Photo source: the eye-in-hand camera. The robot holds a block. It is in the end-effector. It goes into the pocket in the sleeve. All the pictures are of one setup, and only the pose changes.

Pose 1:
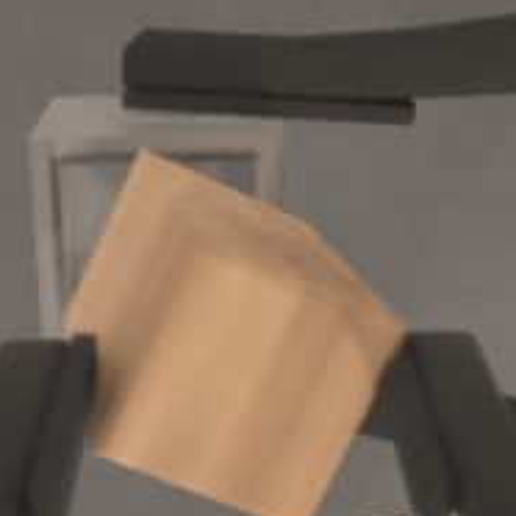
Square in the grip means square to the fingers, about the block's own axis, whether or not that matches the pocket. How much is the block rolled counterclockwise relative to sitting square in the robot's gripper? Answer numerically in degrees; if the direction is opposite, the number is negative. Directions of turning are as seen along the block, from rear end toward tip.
-27

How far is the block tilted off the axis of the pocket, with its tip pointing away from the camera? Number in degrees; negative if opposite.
4

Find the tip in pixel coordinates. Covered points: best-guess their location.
[185, 266]

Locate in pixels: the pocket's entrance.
[161, 259]

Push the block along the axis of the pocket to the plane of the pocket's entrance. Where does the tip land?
[185, 259]

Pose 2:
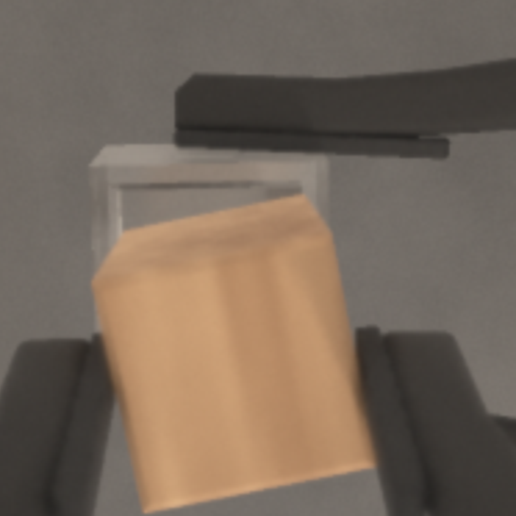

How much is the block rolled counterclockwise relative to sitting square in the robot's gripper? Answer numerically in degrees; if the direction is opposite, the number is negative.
10

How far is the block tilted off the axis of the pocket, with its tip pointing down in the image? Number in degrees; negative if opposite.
3

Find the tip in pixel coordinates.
[232, 300]

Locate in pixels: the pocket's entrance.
[211, 281]

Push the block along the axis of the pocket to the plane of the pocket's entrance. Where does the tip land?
[232, 283]

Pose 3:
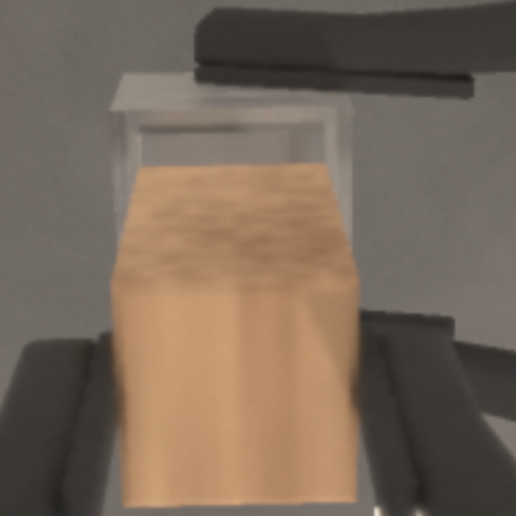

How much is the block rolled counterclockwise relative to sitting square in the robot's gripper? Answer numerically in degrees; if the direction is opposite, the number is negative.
0

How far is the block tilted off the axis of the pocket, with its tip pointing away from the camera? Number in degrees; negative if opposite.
0

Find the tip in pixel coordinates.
[234, 253]

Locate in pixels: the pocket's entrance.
[233, 226]

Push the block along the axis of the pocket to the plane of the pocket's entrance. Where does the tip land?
[233, 226]

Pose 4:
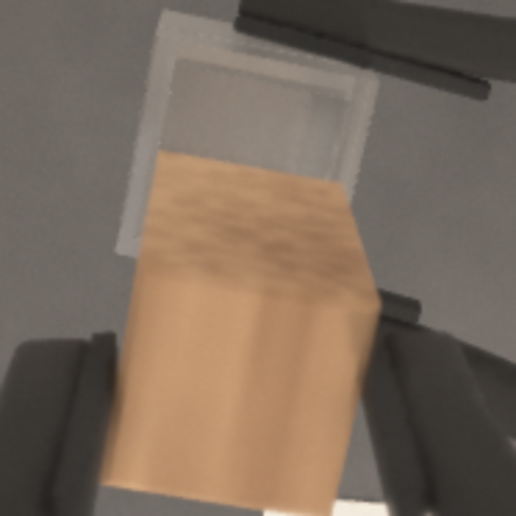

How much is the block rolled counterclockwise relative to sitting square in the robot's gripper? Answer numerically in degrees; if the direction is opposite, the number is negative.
-12

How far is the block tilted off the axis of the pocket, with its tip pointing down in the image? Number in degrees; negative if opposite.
0

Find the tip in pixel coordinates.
[234, 253]

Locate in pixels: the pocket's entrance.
[244, 169]

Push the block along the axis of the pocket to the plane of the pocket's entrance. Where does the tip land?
[233, 200]

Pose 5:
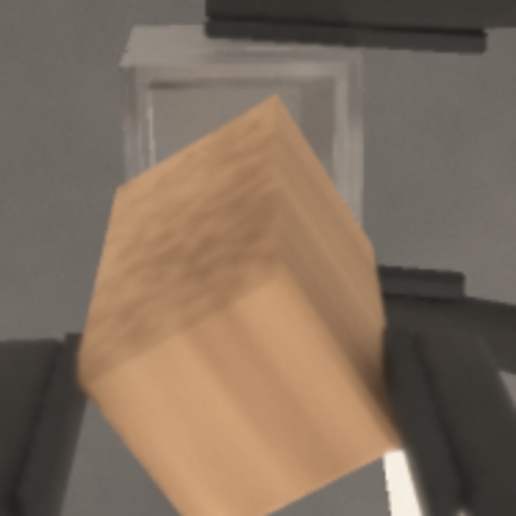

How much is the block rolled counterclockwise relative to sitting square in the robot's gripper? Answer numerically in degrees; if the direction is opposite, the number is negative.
31

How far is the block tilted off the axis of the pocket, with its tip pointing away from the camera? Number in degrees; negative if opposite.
-6

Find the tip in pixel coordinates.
[245, 213]

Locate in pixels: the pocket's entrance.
[244, 182]

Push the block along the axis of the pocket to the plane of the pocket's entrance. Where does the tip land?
[244, 180]
